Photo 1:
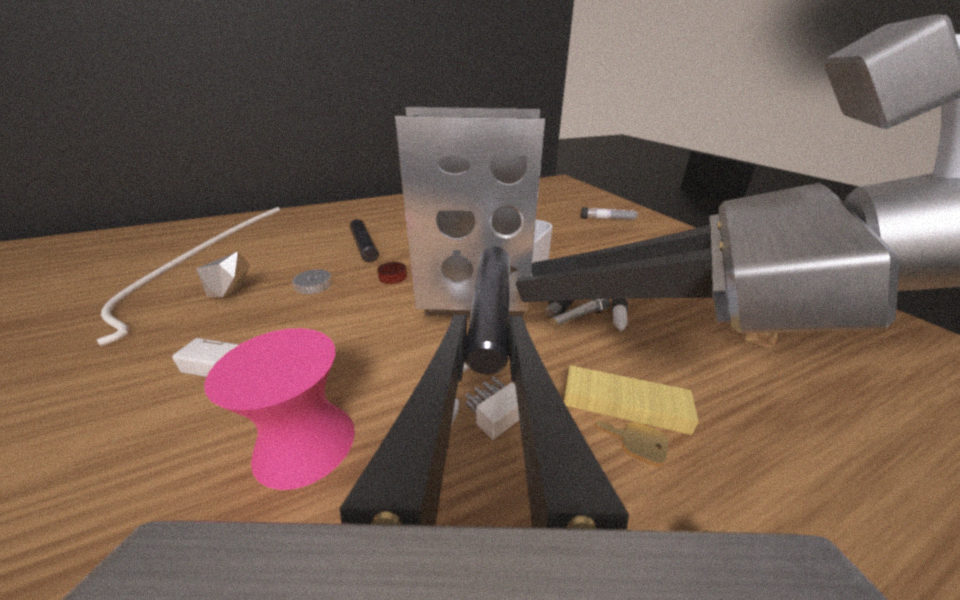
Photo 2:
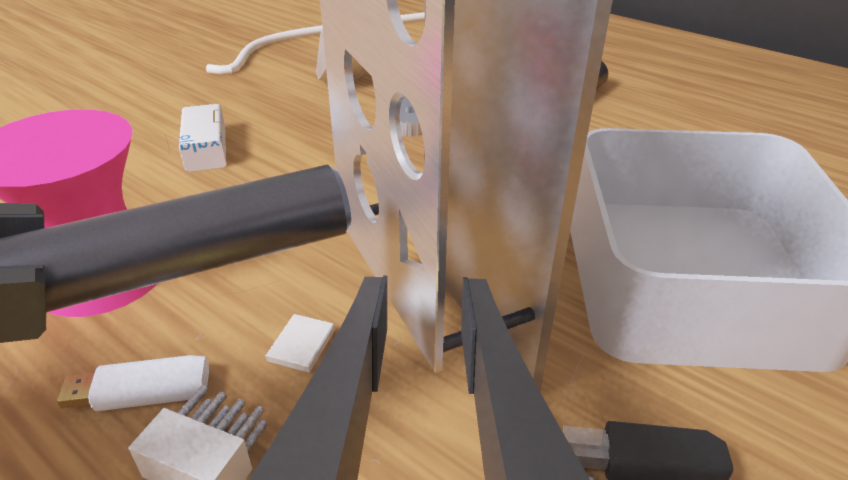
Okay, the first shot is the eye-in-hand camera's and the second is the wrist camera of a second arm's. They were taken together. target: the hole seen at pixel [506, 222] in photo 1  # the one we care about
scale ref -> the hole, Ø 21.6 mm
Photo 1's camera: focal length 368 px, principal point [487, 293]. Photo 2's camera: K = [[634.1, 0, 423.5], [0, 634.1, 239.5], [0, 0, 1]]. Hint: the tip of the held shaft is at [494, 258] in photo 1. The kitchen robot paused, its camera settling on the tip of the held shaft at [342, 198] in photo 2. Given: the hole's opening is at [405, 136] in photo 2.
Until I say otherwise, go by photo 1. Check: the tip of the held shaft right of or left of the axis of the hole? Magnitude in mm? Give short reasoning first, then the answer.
Tip at [494, 258], hole at [506, 222]
Gap along the axis ≈ 17.4 mm
Pushed straight in, it lands at [494, 248]
Its miss has a component of 12.9 px left
Scale that way ≈ 1.37 px/mm
Offset = 12.9 / 1.37 = 9.4 mm
Final answer: left, 9.4 mm

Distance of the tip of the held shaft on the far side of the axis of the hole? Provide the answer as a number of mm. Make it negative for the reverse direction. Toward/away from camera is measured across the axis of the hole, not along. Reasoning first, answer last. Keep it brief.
Photo 1: tip at [494, 258], hole at [506, 222]
Photo 2: tip at [342, 198], hole at [405, 136]
Let g be the gap along the axis, d the offset away from photo 1's camera, and s the offset to the right in photo 1
s ≈ -9.4 mm
In photo 1 it looks 24.2 mm out along the axis: 0.36 g + 0.93 d + 0.05 s = 24.2
In photo 2 it looks 22.4 mm out along the axis: 0.94 g + 0.16 d - 0.31 s = 22.4
Solving: g = 17.4 mm, d = 19.8 mm
Final answer: 19.8

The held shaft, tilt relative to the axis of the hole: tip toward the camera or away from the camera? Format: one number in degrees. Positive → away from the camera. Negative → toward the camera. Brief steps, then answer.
If it were straight, the held shaft would be seen about 27° from end-on
It's seen about 28° from end-on
Its rear end leans 28 - 27 = 1° away from the camera, so its tip points toward the camera
Final answer: -1

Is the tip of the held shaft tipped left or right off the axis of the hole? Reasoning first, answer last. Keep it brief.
Tip at [494, 258]
50 mm back along its center line: [491, 298]
If it were straight, that would be at [495, 297]
The difference has a component of 4.1 px left
At about 1.7 px/mm, that's 4.1 / 1.7 = 2.4 mm
Its rear end leans asin(2.4 / 50) = 3° that way, so its tip points right
Final answer: right

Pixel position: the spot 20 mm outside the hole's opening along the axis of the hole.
[507, 233]

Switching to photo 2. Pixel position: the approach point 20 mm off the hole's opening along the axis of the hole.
[337, 152]

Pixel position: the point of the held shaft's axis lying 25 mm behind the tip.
[257, 218]

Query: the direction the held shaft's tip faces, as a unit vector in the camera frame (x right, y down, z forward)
[0.92, -0.25, 0.29]

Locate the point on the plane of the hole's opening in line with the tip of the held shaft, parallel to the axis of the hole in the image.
[396, 184]
